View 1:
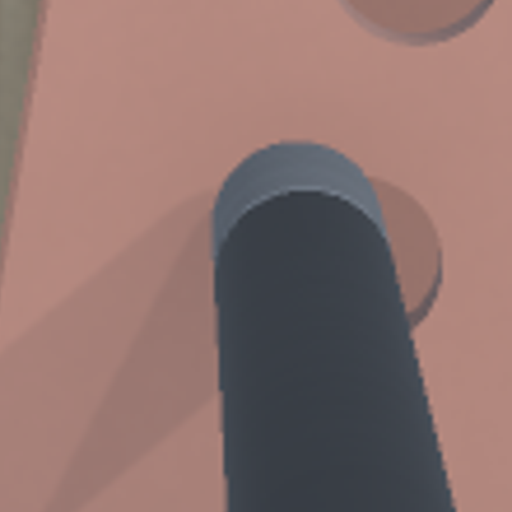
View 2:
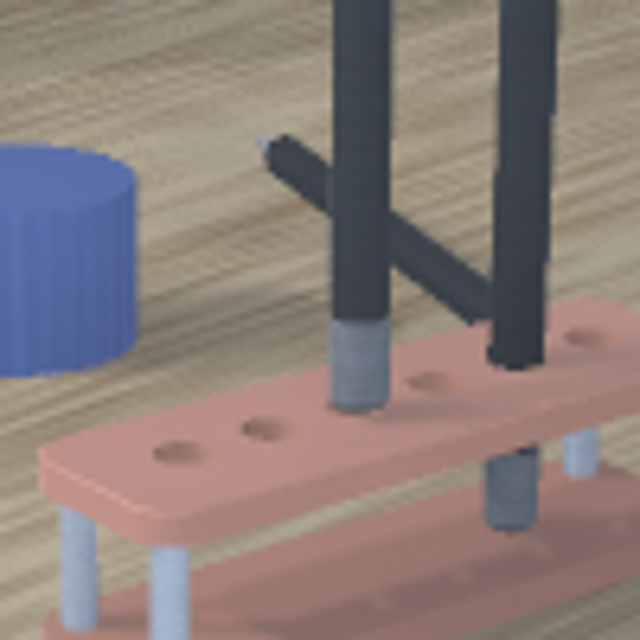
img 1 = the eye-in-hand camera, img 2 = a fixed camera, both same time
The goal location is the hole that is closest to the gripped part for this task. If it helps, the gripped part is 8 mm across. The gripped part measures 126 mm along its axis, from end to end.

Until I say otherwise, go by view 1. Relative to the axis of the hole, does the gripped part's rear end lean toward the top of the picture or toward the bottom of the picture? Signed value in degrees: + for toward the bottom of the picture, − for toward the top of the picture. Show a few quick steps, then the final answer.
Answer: Leading end at (296, 223)
30 mm back along its center line: (319, 376)
If it were straight, that would be at (284, 349)
The difference has a component of 26.9 px toward the bottom of the picture
At about 25.08 px/mm, that's 26.9 / 25.08 = 1.1 mm
Its rear end leans asin(1.1 / 30) = 2° that way, so its leading end points toward the top of the picture
So: 2
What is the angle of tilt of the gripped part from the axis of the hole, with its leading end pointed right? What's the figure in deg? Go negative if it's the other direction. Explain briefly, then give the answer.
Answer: Leading end at (296, 223)
30 mm back along its center line: (319, 376)
If it were straight, that would be at (284, 349)
The difference has a component of 35.1 px right
At about 25.2 px/mm, that's 35.1 / 25.2 = 1.4 mm
Its rear end leans asin(1.4 / 30) = 3° that way, so its leading end points left
So: -3
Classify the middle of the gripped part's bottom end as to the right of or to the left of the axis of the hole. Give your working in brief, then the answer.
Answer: Leading end at (296, 223), hole at (354, 265)
Gap along the axis ≈ 1.2 mm
Pushed straight in, it lands at (296, 218)
Its miss has a component of 57.0 px left
Scale that way ≈ 21.32 px/mm
Offset = 57.0 / 21.32 = 2.7 mm
So: left
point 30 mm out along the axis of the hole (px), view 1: (351, 397)
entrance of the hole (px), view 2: (354, 405)
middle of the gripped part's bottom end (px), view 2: (360, 405)
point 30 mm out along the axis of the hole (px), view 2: (358, 192)
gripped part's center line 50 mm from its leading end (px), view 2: (362, 35)
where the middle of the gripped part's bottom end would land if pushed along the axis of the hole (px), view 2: (360, 414)
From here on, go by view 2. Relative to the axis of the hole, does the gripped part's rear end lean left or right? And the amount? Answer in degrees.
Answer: left, 1°
